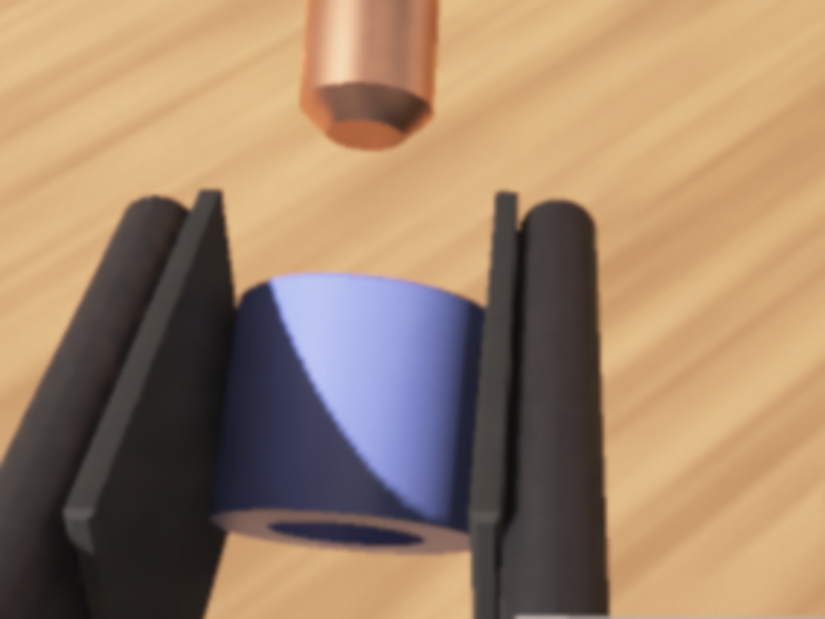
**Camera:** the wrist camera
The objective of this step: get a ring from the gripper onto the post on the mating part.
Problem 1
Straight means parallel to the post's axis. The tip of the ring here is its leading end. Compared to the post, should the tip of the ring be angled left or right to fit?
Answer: Left.

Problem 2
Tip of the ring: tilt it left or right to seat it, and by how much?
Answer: Left by 3°

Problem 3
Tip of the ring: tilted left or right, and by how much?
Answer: Right by 3°

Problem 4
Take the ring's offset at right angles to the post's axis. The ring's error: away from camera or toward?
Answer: Away from the camera.

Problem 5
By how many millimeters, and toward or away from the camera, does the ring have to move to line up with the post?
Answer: 4 mm toward the camera.

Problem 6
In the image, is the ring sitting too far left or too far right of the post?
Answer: Right

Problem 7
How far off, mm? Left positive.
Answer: -1 mm

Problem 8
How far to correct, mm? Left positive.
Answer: 1 mm
